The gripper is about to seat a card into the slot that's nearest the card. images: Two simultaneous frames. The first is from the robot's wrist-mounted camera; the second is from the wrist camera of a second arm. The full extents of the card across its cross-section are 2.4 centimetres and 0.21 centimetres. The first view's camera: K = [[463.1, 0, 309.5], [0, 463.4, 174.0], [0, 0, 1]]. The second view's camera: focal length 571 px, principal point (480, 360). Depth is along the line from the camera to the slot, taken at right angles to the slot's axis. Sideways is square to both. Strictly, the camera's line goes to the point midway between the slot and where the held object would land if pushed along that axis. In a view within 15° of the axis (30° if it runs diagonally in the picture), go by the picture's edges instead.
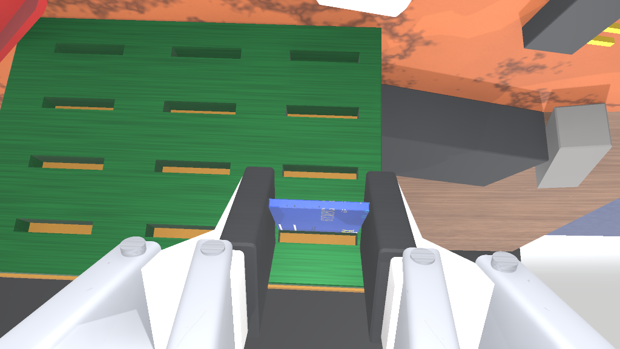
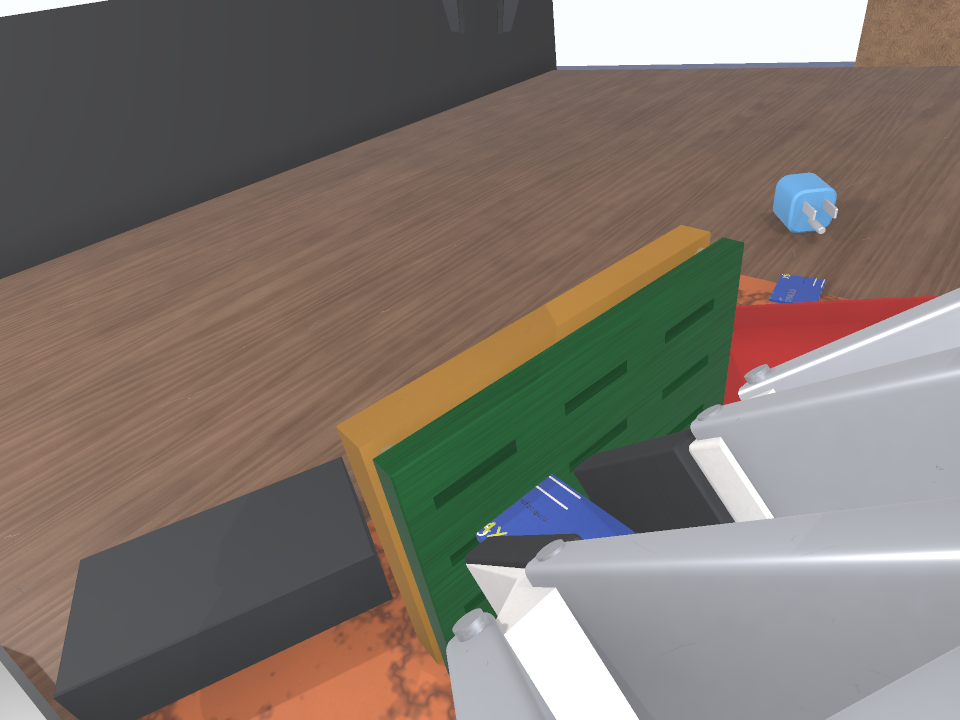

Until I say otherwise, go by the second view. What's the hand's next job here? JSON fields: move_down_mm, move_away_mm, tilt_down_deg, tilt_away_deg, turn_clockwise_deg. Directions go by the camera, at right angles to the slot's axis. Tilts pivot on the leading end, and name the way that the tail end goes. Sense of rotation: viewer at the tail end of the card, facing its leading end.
{"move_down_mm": -0.2, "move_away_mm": -0.4, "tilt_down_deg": 0, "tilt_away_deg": 0, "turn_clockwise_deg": 0}
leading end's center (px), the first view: (318, 228)
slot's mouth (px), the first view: (317, 237)
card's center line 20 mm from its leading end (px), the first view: (318, 214)
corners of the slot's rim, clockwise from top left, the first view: (278, 228), (357, 231), (357, 245), (277, 242)
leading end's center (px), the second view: (515, 505)
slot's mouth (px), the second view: (477, 473)
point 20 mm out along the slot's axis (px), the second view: (533, 518)
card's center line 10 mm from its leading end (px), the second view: (546, 529)
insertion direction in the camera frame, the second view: [-0.63, -0.37, 0.68]
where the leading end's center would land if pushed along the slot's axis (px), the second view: (477, 474)
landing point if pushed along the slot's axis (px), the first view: (317, 235)
